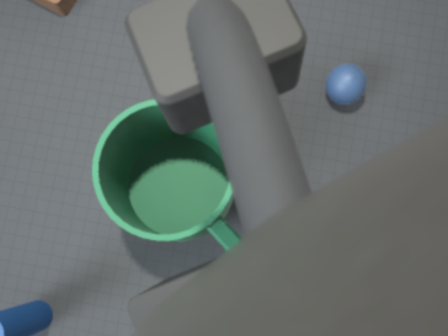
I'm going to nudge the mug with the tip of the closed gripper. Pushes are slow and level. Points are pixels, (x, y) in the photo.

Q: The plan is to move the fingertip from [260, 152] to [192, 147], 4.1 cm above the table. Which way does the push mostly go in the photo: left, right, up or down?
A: left

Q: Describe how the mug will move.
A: It slides, and turns counterclockwise by about 20° (seen from above).
